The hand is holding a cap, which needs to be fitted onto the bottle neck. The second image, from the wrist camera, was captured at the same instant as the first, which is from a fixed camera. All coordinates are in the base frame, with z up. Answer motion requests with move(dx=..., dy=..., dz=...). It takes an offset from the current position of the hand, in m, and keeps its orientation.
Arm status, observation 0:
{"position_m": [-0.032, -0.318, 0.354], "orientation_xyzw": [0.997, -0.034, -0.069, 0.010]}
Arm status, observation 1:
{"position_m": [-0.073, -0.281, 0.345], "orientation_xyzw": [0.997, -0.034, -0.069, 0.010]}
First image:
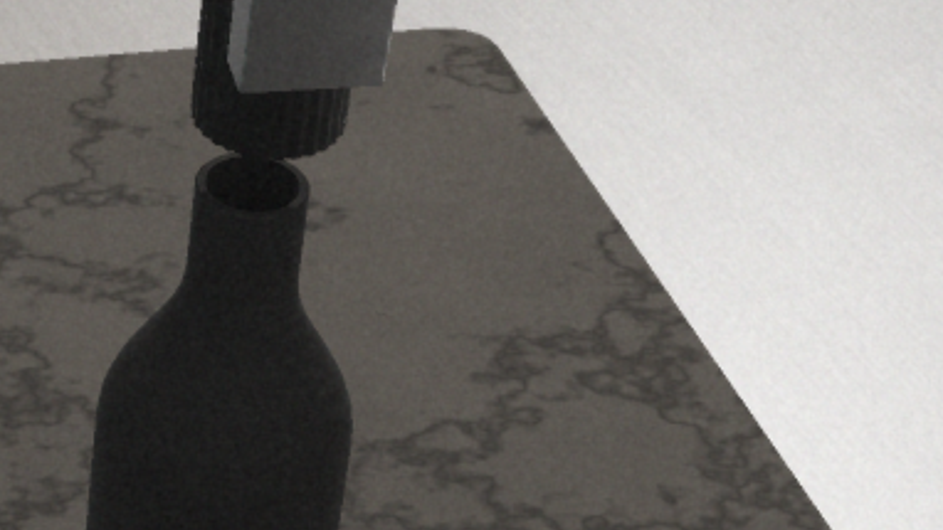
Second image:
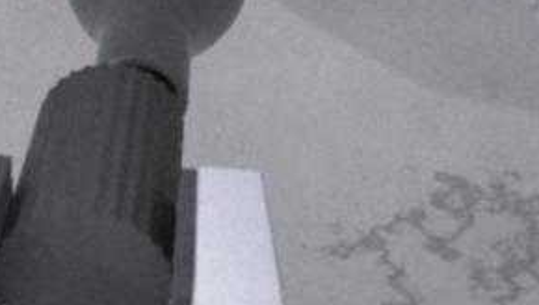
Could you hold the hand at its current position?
move(dx=0.000, dy=0.000, dz=0.000)
